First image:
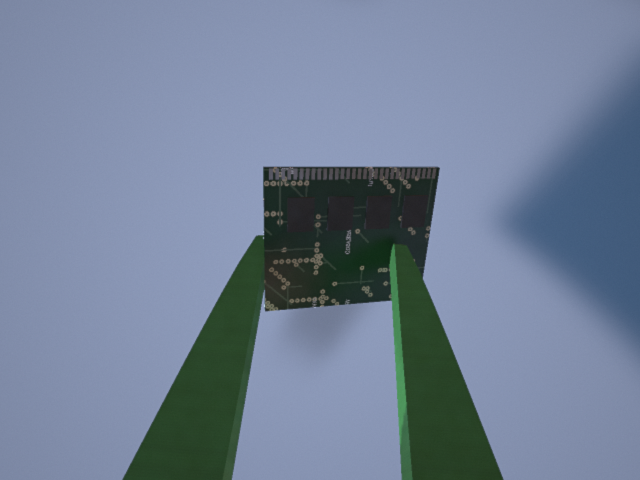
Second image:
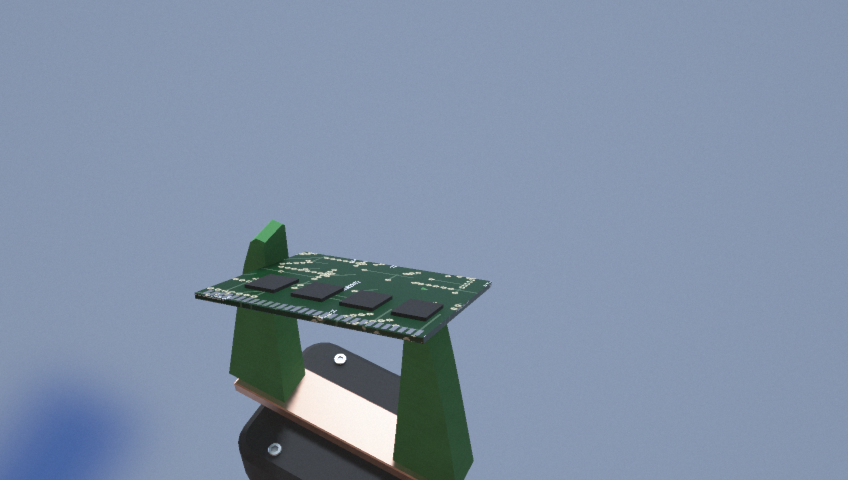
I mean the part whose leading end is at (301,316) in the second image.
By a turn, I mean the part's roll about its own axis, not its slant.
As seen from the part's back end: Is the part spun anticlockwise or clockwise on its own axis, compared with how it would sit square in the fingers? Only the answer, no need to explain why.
Clockwise

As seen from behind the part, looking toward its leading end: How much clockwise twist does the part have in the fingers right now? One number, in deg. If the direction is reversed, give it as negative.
15

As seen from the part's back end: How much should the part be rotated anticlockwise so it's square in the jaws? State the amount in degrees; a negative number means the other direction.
15

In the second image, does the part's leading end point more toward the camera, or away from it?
Toward
